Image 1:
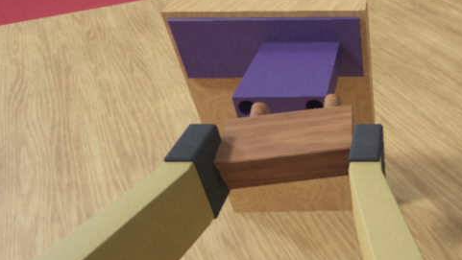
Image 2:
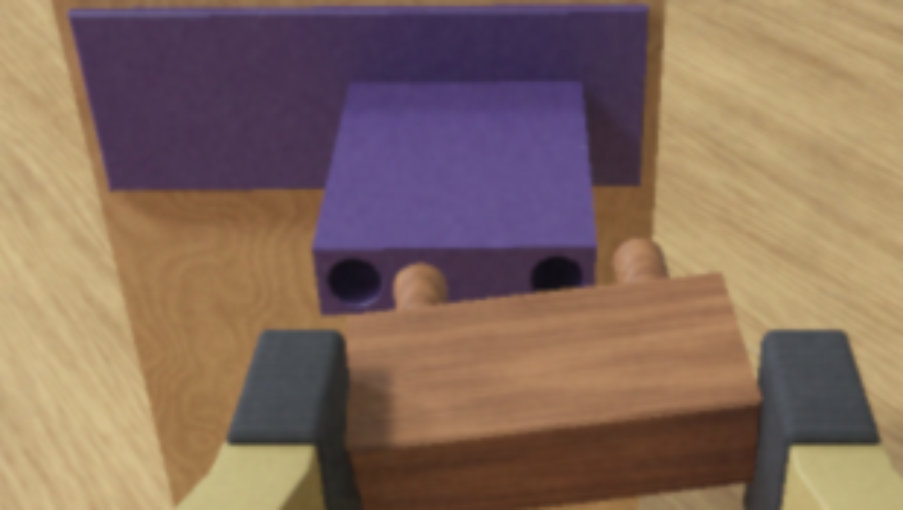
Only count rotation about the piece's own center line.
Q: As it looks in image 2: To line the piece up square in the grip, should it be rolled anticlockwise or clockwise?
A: Clockwise

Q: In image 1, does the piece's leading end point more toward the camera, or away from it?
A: Away
